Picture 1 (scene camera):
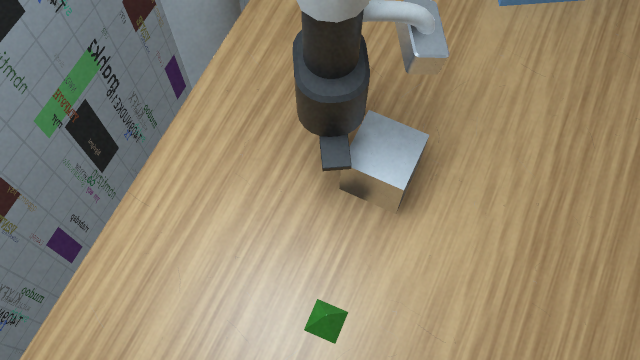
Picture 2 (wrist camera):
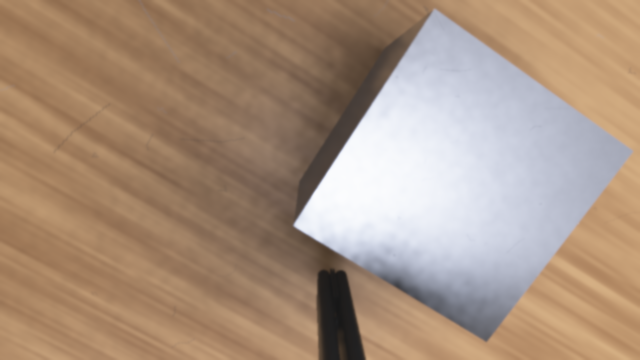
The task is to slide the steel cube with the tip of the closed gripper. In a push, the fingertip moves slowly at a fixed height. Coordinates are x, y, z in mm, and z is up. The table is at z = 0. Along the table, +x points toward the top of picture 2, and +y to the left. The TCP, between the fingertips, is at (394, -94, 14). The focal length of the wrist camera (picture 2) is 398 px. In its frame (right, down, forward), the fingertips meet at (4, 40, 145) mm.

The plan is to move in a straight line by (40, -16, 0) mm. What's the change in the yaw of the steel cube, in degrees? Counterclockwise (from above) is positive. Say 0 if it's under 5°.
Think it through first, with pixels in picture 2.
The push goes from (331, 288) to (377, 179).
In picture 2, it goes mostly up.
The center of mass is at (426, 169). Projected to the push's height, it's at (413, 162).
The push's line passes left of the center of mass.
Pushing up, left of the center of mass, turns it clockwise.
Answer: -14

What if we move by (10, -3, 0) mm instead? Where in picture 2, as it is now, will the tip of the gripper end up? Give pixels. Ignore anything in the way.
(338, 261)

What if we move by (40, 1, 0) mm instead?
(329, 179)

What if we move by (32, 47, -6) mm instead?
(202, 200)

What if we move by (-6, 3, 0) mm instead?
(323, 303)
